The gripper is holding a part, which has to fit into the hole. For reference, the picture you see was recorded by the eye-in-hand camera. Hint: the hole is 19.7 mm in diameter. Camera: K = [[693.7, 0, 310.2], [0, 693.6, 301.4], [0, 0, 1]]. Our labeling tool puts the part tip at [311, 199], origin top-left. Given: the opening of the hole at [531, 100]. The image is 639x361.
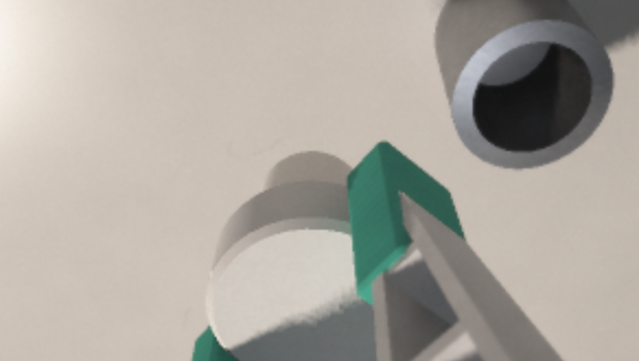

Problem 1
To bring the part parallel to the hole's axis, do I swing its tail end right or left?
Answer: left
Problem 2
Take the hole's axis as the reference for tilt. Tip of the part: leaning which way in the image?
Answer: Left
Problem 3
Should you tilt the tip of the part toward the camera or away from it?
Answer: toward
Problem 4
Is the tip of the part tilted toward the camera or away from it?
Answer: away
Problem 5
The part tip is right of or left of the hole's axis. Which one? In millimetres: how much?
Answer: left, 37.8 mm
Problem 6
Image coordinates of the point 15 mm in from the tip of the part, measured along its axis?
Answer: [311, 249]
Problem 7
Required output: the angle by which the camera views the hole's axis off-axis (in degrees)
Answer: 28°
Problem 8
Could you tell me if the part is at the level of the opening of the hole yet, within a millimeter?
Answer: no
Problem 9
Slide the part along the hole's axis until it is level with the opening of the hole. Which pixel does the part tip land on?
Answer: [315, 148]
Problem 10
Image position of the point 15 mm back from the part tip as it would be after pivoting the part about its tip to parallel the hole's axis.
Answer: [308, 255]
